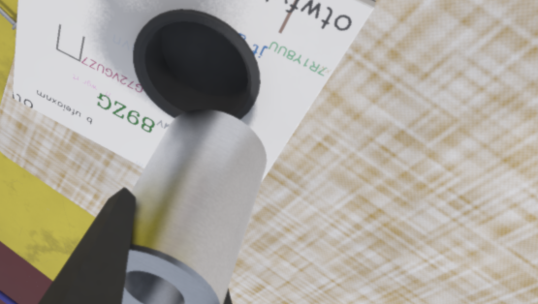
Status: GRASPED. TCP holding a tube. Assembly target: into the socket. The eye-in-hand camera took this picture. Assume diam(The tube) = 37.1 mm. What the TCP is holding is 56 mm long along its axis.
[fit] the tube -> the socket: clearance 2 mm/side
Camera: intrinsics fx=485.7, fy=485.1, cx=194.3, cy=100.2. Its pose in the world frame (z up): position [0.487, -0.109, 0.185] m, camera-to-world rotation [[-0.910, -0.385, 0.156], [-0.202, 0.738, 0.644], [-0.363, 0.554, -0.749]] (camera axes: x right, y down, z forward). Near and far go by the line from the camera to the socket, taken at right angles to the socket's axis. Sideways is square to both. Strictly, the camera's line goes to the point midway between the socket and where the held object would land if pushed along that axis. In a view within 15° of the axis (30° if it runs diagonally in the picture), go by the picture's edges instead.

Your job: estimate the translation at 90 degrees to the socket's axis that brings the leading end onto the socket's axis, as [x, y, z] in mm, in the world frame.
[18.9, -14.0, 0.0]
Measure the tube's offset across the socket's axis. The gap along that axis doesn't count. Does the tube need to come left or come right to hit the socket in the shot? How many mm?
Left, 21.2 mm
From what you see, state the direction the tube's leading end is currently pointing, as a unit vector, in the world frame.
[0.05, -0.03, -1.00]
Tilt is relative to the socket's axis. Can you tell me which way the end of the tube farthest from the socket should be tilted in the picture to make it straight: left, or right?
Left
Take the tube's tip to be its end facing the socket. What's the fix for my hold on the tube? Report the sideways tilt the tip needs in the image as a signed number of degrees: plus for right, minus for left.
3°
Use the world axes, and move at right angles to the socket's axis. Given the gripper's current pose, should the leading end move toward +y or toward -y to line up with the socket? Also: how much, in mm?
-y, 14.0 mm
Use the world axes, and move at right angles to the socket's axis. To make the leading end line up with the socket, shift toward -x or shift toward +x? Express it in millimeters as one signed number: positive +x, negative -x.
18.9
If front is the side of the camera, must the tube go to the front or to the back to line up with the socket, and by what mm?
To the front, 10.0 mm.
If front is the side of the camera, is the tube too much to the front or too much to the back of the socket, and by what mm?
Too much to the back, 10.0 mm.
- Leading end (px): (215, 150)
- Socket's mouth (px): (192, 74)
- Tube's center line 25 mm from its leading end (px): (191, 203)
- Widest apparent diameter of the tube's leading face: 105 px
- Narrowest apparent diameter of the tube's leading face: 72 px
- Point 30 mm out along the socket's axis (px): (158, 122)
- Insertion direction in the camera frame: [0.36, -0.55, 0.75]
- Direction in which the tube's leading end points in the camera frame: [0.33, -0.59, 0.74]
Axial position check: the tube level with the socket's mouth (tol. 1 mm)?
No
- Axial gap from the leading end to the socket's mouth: 17.9 mm
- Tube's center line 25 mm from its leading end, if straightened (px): (188, 201)
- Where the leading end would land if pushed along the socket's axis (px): (230, 121)
